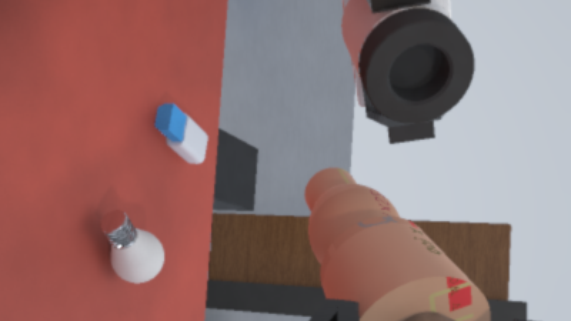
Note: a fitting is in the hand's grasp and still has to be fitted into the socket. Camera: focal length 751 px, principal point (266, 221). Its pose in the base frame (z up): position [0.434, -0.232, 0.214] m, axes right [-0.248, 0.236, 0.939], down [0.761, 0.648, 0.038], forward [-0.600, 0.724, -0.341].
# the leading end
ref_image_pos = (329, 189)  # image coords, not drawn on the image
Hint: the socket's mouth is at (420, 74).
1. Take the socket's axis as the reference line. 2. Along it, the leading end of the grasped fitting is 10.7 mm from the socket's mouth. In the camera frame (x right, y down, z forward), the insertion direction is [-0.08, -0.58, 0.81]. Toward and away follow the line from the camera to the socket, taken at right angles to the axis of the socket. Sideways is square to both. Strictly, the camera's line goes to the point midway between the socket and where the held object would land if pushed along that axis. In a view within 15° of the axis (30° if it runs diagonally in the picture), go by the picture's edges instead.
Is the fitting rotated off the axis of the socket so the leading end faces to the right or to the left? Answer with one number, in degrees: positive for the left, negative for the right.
9

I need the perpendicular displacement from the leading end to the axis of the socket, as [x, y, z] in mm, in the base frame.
[-14.3, -18.3, 25.1]

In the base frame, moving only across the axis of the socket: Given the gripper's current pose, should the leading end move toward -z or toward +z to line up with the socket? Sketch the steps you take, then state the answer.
Move to the right ≈ 31.2 mm, along [-0.40, -0.15, 0.90]
Move away from the viewer ≈ -14.0 mm, along [0.12, 0.97, 0.22]
z: 31.2 × 0.9 + -14.0 × 0.22 = 25.0 mm
=> +z

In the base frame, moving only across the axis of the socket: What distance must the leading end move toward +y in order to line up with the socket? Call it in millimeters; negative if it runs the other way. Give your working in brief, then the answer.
Move to the right ≈ 31.2 mm, along [-0.40, -0.15, 0.90]
Move away from the viewer ≈ -14.0 mm, along [0.12, 0.97, 0.22]
y: 31.2 × -0.15 + -14.0 × 0.97 = -18.3 mm
=> -18.3

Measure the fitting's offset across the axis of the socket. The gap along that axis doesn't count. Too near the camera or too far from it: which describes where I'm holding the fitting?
Too far from it.

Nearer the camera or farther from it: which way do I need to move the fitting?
Nearer the camera.

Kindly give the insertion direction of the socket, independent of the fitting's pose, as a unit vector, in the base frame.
[-0.91, 0.19, -0.37]

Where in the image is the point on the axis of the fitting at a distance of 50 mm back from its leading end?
(404, 313)

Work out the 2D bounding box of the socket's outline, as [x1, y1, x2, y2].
[389, 46, 450, 102]

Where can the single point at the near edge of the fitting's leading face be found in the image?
(320, 170)

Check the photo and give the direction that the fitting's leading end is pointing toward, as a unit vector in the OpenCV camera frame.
[-0.23, -0.52, 0.82]

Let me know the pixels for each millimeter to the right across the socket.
4.2

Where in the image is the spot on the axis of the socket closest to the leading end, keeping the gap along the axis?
(431, 94)

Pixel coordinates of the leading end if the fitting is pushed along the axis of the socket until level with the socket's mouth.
(323, 167)
